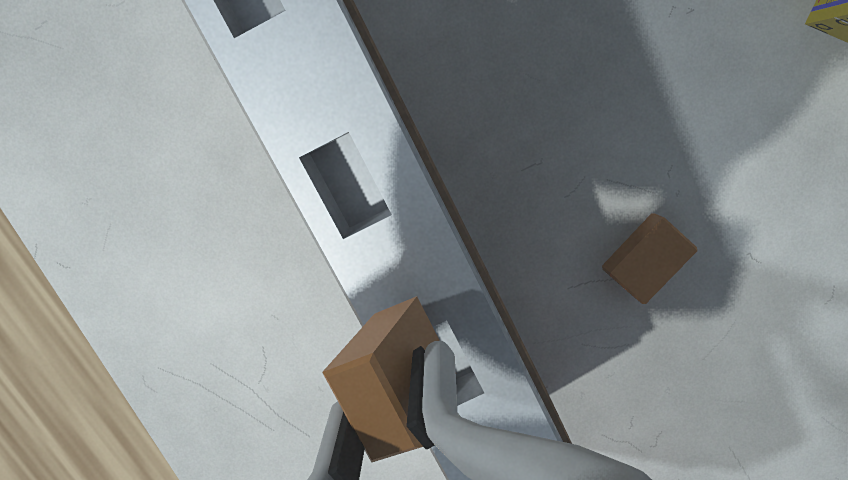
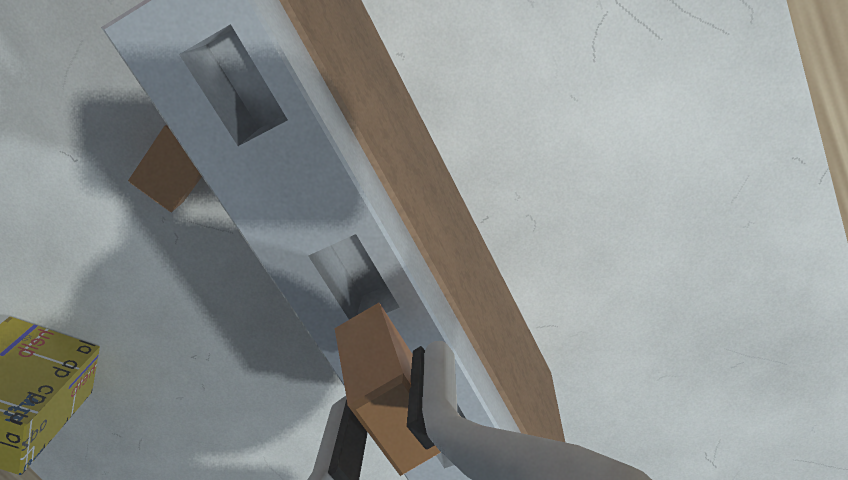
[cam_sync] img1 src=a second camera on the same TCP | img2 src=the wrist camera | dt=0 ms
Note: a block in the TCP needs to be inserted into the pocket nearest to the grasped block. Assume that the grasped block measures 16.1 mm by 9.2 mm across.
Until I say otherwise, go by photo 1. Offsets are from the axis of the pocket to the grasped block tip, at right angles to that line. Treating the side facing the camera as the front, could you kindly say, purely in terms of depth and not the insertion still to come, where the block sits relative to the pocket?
In front of it
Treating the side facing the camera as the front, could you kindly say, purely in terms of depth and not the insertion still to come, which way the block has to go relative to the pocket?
Toward the back
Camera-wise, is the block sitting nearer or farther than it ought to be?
nearer
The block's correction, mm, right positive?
4.6 mm
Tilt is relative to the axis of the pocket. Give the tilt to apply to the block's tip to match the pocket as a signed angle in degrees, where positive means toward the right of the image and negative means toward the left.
-16°
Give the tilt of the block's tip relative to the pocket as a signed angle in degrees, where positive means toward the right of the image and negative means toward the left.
+16°
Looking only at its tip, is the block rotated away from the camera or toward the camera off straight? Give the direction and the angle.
Toward the camera, 3°
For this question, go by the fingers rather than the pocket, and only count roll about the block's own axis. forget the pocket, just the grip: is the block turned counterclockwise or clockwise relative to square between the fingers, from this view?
clockwise
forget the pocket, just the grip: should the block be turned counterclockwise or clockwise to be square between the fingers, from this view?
counterclockwise
